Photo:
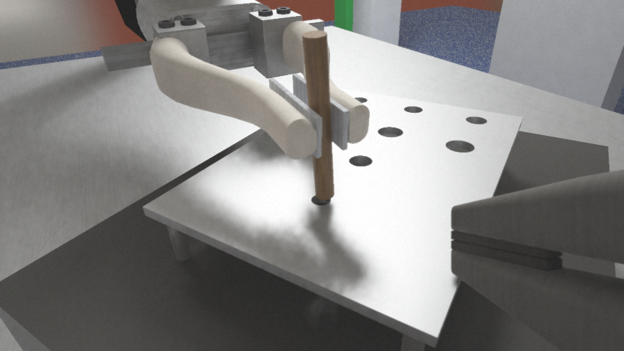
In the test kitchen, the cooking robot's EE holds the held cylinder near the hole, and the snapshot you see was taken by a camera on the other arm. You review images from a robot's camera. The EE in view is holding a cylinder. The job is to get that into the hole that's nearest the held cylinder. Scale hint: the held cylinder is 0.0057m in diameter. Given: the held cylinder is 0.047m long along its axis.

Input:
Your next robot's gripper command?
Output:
Swing the cylinder's top 5° away from the camera, pivoting on its tip. Move the cylinder 1 mm left and 1 mm away from the camera. Then slide it straight in.
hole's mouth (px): (321, 199)
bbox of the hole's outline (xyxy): [311, 194, 330, 205]
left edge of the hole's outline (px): (311, 199)
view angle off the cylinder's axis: 51°
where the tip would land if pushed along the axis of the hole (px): (325, 200)
